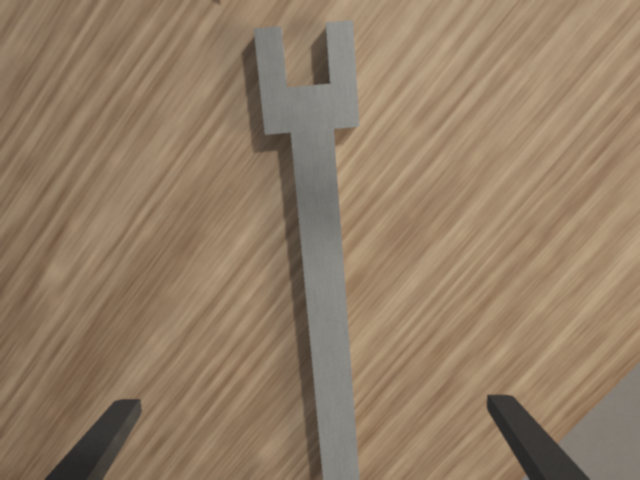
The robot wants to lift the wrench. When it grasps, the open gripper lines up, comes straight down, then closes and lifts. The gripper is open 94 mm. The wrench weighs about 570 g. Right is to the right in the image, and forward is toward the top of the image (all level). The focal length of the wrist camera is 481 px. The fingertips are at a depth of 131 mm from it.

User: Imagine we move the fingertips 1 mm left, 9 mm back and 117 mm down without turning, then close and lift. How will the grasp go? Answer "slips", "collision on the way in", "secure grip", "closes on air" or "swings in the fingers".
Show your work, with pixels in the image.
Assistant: Open fingertips: [219, 293] and [402, 291]
Their height above the table: 16 mm
Way in: clear.
Between the pads: nothing. They close 4 mm short of it.
Answer: closes on air

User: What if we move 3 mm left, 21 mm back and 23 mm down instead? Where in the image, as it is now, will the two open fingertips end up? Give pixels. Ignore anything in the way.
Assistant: [162, 423] and [447, 419]

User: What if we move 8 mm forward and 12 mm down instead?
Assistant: [153, 358] and [474, 354]

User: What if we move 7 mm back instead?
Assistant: [143, 428] and [484, 423]

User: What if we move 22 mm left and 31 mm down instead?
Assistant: [109, 353] and [390, 350]
